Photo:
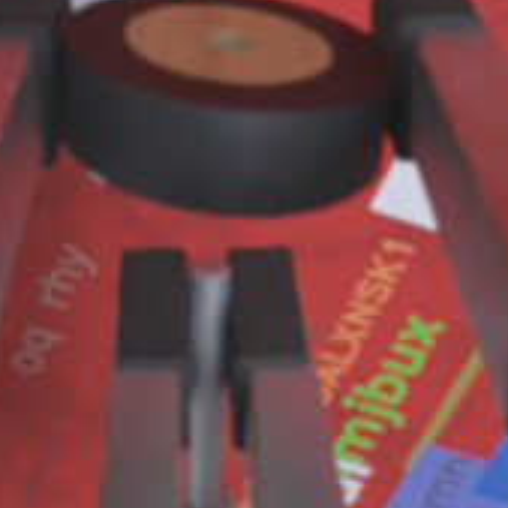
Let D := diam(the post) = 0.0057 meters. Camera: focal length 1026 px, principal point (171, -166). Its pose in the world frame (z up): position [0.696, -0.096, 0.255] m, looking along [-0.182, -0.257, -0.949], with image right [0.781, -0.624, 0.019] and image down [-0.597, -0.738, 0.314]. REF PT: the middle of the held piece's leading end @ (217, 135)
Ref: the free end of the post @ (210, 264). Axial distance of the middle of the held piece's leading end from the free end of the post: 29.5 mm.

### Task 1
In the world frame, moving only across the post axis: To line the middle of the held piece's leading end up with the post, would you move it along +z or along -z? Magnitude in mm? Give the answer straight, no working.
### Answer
16.2 mm -z
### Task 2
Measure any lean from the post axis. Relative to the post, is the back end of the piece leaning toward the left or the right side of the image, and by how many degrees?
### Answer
Toward the right side, 5 degrees
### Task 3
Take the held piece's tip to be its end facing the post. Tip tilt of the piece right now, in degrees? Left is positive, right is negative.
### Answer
+5°
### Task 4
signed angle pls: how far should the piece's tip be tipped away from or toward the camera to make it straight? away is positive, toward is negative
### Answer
+4°
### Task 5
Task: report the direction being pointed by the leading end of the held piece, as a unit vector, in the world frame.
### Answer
[-0.69, -0.71, 0.15]
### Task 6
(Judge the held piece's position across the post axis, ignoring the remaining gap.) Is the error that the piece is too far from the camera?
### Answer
No
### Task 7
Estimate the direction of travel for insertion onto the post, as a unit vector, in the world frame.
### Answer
[-0.63, -0.77, 0.09]
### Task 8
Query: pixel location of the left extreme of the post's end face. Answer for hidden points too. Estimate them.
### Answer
(194, 264)
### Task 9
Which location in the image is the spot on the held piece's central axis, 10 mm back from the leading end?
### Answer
(226, 56)
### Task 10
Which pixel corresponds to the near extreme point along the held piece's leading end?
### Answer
(217, 221)
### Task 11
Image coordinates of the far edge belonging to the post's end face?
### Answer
(210, 255)
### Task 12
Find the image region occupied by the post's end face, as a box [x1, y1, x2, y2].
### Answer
[194, 255, 225, 275]
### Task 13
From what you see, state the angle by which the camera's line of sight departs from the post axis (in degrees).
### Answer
54
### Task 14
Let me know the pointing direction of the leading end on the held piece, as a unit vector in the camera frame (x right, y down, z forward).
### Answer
[-0.10, 0.98, 0.16]
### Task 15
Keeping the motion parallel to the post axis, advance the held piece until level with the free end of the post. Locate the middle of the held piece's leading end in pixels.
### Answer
(212, 346)
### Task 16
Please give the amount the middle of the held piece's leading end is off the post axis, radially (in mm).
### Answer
16.3
